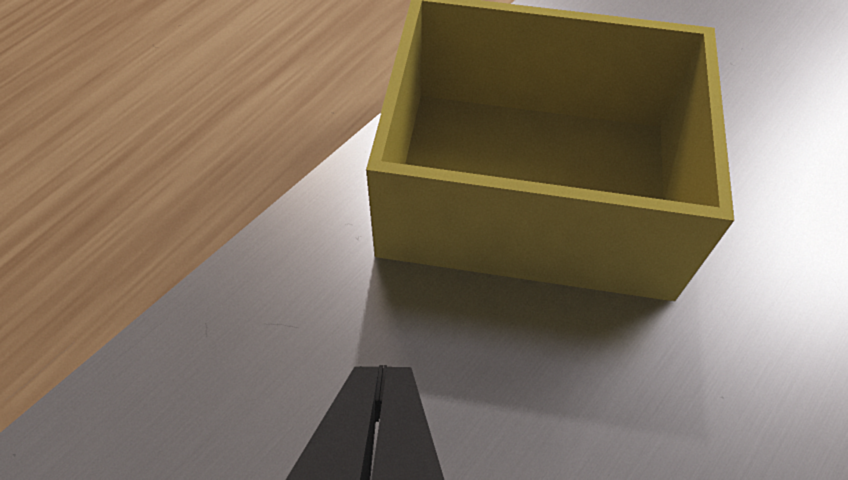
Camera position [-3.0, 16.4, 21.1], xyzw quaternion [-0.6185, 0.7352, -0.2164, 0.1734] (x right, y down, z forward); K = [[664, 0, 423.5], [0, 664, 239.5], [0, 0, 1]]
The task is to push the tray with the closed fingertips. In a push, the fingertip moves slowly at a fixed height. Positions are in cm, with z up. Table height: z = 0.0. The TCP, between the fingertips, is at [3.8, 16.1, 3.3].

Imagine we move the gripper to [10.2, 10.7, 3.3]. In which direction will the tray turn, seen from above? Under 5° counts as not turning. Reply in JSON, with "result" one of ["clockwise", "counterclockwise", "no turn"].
{"result": "no turn"}

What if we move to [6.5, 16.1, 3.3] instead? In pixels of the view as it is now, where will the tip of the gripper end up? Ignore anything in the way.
[370, 289]

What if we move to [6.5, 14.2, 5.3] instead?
[436, 247]

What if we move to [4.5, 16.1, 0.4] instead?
[383, 385]
